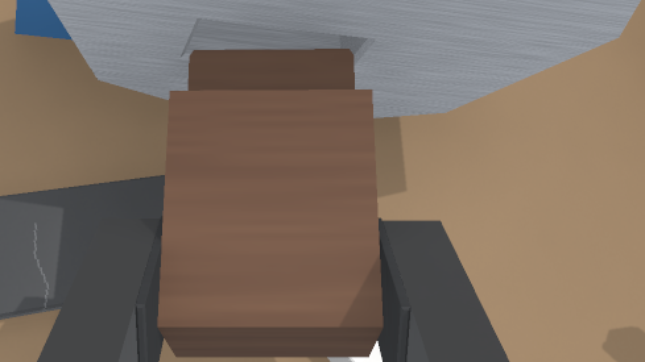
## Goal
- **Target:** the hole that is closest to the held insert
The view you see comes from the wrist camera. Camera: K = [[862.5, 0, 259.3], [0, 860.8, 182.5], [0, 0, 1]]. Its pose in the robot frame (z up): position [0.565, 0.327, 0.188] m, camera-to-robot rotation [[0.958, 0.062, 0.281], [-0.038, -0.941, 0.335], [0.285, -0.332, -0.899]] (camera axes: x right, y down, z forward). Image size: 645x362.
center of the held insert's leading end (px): (271, 64)
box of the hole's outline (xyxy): [185, 21, 369, 73]
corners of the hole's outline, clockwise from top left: (201, 21), (369, 41), (342, 73), (185, 57)
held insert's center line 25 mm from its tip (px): (271, 179)
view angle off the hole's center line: 62°
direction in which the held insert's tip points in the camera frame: [0.01, -0.93, 0.38]
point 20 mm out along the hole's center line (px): (281, 142)
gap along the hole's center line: 2.2 mm
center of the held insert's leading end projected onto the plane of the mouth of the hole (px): (271, 54)
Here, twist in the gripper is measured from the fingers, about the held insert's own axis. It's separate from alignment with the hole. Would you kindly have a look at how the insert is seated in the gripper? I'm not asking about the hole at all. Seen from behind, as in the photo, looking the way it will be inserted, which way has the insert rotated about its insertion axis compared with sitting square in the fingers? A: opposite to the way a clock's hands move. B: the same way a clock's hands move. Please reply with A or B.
A
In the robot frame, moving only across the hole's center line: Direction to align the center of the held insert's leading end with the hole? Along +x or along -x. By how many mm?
0.4 mm +x
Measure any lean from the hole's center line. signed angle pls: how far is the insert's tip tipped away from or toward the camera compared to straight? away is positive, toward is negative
+3°
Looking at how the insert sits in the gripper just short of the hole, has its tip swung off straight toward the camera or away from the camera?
Its tip has swung 3° away from the camera.
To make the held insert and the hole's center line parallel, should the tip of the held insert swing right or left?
left
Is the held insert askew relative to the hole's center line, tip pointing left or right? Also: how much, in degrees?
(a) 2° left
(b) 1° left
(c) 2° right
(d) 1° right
c
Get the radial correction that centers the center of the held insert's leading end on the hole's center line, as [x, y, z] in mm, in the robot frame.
[0.4, 0.0, 2.2]
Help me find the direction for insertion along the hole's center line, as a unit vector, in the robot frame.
[0.00, 1.00, 0.00]
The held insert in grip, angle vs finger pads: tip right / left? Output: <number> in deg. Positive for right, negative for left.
0
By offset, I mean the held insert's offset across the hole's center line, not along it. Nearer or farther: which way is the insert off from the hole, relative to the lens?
Farther
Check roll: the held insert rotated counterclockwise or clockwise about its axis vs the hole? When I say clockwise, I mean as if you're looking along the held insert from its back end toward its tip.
counterclockwise
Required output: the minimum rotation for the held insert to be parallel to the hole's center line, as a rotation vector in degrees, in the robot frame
[2, 0, 3]
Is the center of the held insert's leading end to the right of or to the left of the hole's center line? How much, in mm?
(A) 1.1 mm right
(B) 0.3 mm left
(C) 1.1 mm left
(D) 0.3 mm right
C
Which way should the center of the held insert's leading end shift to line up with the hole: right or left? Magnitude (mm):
1.1 mm right
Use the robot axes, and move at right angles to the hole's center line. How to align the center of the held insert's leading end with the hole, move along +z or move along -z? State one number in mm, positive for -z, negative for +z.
-2.2
